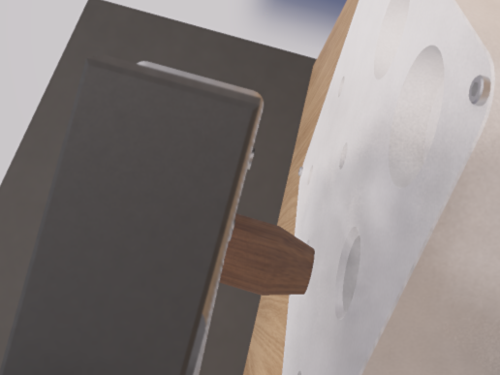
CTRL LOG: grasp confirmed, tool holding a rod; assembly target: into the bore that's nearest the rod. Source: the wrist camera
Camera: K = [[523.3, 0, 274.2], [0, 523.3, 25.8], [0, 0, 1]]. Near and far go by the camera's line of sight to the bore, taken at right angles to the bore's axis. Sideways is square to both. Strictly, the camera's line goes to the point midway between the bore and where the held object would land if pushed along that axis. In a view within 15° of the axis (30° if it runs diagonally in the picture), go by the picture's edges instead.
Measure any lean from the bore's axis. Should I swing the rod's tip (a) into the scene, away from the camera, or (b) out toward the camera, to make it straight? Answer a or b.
a

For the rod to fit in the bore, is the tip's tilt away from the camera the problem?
No

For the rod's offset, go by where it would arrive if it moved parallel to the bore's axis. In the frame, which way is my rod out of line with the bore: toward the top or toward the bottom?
bottom

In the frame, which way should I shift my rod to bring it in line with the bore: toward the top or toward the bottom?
top

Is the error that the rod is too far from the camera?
No

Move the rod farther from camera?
Yes

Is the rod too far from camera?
No
